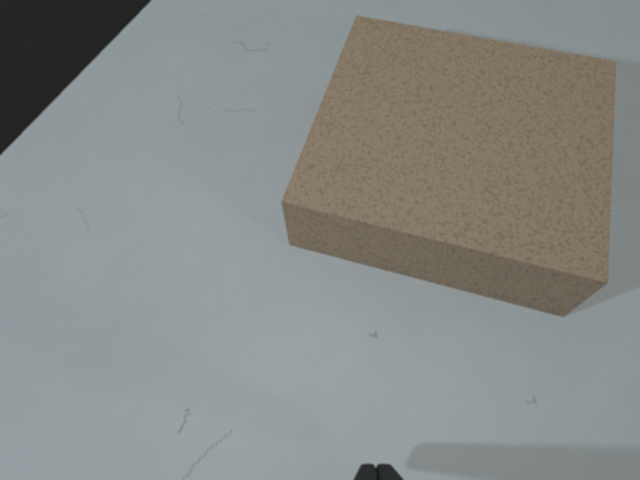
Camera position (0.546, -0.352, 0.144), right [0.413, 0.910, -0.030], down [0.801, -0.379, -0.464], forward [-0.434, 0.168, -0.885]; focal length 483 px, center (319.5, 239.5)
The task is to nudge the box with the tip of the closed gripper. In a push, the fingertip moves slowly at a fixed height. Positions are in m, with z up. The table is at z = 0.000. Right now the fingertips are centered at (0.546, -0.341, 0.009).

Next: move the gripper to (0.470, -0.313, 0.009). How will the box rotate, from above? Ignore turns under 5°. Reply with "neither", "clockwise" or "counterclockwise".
clockwise

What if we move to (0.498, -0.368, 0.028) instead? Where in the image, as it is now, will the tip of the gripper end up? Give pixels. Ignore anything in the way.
(195, 324)

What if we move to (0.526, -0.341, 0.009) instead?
(340, 396)
